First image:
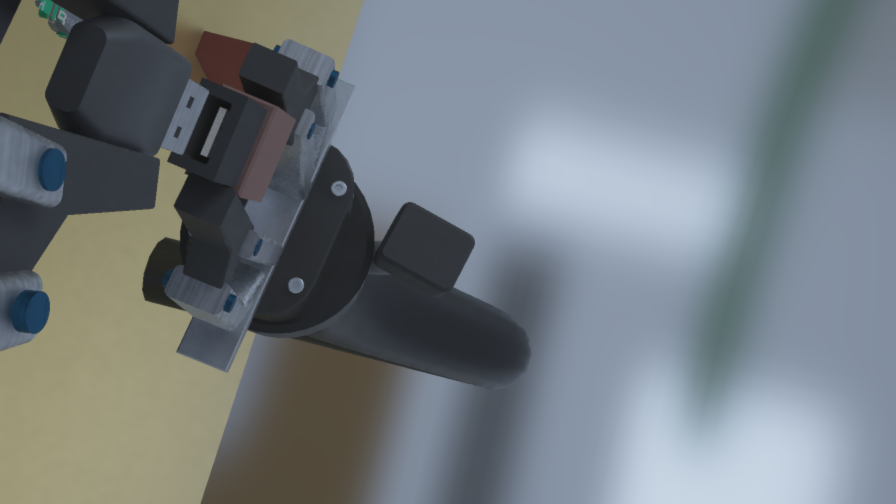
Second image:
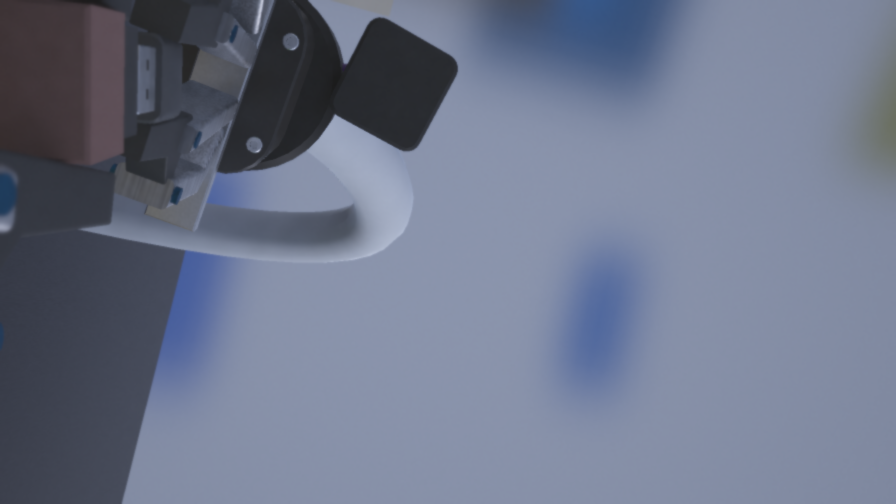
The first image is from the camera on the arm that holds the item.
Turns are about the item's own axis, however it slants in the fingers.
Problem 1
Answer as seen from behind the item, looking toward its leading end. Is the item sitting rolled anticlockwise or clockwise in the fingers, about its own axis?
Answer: clockwise
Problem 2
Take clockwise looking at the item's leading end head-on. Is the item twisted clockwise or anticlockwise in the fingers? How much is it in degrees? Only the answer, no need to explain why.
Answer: 16.3° anticlockwise
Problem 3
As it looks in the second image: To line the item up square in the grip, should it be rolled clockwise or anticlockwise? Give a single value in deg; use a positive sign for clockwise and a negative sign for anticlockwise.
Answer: 16.3
